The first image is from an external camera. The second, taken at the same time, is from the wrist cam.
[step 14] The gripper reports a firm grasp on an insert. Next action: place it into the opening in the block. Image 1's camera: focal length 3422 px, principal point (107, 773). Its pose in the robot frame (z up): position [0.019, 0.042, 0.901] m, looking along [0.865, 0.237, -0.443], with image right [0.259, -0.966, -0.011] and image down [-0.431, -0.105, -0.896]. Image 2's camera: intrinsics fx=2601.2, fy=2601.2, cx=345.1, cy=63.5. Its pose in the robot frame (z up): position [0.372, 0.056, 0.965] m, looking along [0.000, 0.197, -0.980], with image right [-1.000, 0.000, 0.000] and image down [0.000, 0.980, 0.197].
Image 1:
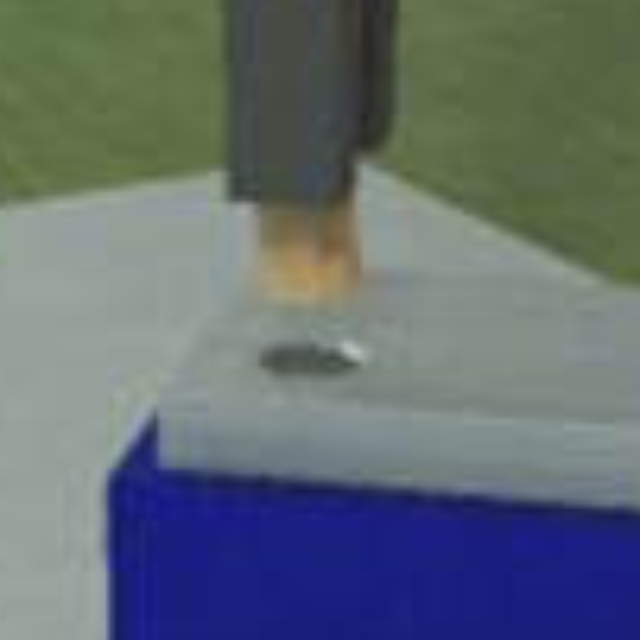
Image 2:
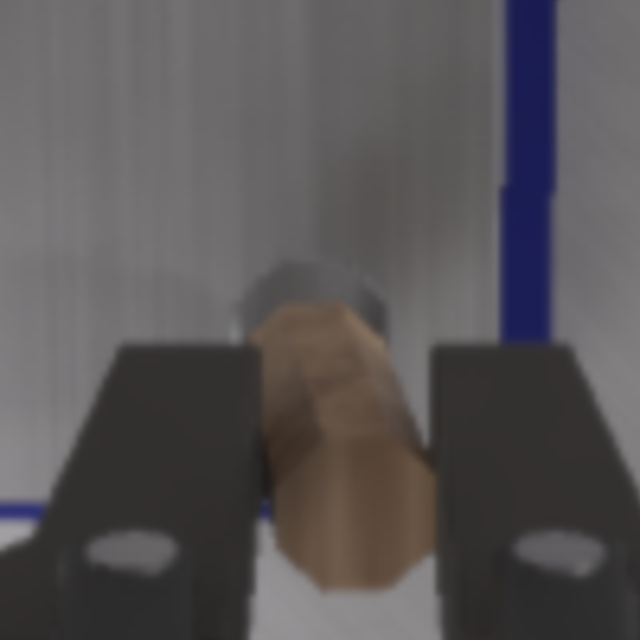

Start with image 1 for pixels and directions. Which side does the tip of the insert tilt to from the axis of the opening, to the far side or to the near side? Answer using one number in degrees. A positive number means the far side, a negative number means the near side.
6.6
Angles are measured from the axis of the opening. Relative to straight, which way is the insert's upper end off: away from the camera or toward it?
Its upper end is off toward the camera.
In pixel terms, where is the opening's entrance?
(308, 358)
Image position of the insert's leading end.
(310, 283)
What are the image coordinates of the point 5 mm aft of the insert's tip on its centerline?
(307, 242)
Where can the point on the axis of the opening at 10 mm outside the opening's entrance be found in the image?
(310, 272)
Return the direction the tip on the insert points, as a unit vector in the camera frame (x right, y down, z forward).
[0.08, 0.84, 0.54]
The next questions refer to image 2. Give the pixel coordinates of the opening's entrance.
(312, 335)
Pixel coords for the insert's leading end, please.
(311, 371)
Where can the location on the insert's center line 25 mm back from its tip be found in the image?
(355, 506)
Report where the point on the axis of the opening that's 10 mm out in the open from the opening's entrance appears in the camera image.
(311, 376)
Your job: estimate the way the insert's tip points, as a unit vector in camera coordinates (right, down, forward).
[-0.13, -0.23, 0.96]
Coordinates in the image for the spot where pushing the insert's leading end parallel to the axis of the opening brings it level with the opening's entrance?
(312, 335)
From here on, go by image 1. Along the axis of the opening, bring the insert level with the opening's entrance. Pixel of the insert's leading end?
(308, 358)
